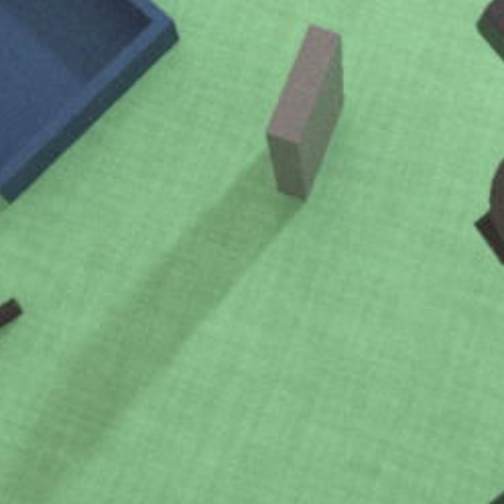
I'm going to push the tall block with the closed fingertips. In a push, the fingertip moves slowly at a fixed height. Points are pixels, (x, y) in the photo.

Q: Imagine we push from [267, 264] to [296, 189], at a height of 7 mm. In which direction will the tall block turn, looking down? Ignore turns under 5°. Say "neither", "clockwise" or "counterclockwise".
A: neither

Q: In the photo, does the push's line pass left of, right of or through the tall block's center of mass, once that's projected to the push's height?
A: Through it

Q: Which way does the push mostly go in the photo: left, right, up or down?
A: up
